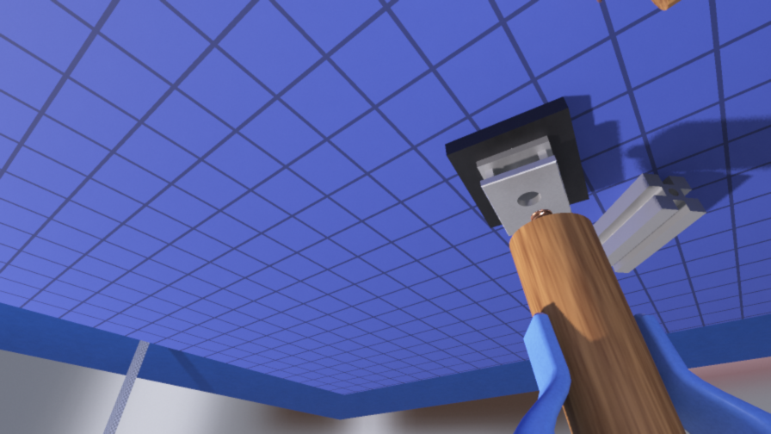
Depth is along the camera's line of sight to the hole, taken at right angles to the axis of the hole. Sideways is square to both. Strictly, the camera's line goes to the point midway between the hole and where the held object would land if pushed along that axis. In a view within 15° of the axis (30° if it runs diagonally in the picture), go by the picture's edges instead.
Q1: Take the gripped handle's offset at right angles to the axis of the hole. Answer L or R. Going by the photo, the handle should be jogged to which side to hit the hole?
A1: L
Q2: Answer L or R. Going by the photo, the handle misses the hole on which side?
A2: R
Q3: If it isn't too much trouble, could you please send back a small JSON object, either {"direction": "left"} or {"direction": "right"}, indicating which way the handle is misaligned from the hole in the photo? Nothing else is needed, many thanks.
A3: {"direction": "right"}
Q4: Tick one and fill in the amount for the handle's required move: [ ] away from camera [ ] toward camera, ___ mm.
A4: Away from camera, 3.5 mm
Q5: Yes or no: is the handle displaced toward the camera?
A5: Yes
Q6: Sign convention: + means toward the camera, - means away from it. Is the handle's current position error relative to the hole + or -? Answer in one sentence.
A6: The error is +.
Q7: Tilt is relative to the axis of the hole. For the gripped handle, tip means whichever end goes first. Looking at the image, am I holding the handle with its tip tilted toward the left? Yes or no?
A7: Yes
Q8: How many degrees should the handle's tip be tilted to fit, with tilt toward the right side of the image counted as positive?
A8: 3.2°
